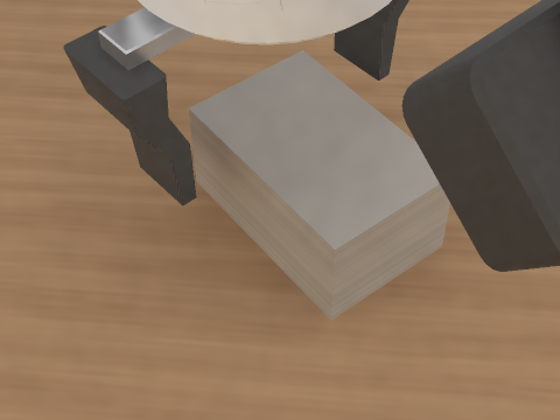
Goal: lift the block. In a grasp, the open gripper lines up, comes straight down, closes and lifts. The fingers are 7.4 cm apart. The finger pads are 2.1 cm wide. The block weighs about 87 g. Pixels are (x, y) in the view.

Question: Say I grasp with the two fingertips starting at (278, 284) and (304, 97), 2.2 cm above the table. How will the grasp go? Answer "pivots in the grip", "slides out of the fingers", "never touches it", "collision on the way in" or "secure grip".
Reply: collision on the way in
